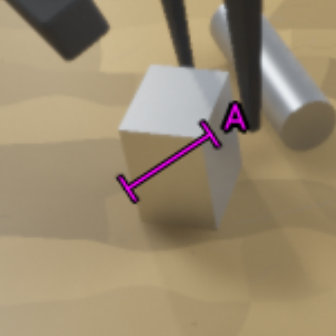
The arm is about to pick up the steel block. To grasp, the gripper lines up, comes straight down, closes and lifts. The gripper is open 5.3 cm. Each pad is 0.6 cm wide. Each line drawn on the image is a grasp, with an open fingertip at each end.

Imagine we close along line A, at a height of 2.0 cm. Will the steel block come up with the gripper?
No.
